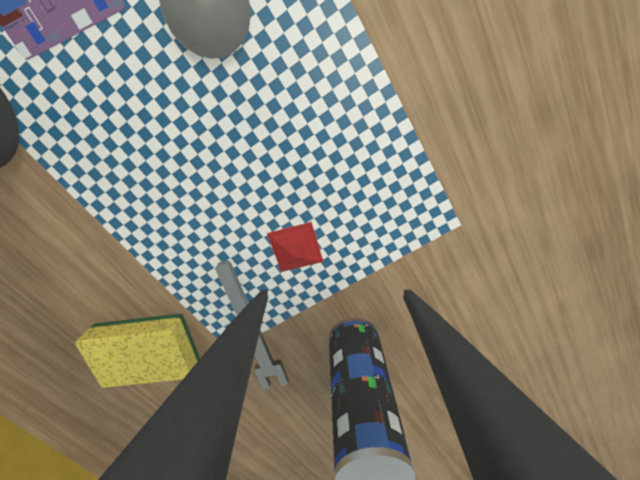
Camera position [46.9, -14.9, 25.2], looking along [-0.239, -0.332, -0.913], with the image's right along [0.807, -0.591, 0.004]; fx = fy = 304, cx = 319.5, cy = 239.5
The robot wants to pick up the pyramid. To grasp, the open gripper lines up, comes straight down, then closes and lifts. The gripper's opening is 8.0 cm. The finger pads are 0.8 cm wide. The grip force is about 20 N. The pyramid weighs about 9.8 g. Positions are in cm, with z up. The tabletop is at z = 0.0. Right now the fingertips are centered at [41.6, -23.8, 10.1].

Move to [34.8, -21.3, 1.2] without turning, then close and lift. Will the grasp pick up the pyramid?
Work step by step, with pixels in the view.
Open fingertips: [206, 255] and [296, 255]
Their height above the table: 1.2 cm
Way in: a finger hits the pyramid at [296, 257].
Answer: No.
